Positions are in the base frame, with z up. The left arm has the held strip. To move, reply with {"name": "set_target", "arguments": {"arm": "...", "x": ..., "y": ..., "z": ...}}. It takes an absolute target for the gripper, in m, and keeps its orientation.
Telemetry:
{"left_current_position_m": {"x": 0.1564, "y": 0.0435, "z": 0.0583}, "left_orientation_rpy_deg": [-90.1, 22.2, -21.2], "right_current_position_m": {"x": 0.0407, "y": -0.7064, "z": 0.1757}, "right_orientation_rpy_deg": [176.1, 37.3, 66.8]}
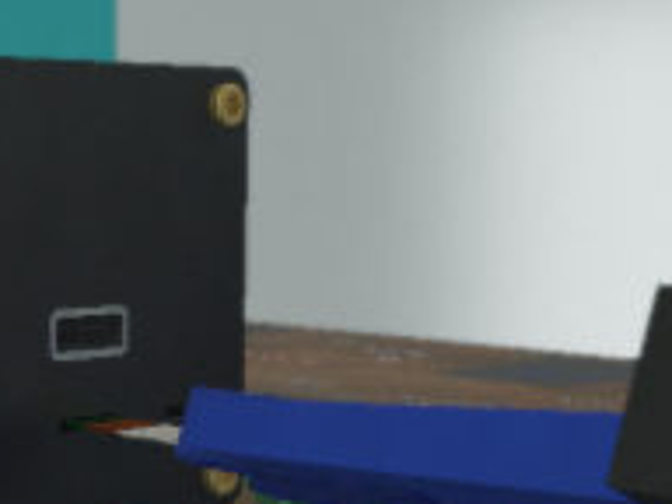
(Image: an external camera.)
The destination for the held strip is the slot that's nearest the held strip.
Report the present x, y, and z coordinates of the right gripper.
{"x": 0.0407, "y": -0.7064, "z": 0.1757}
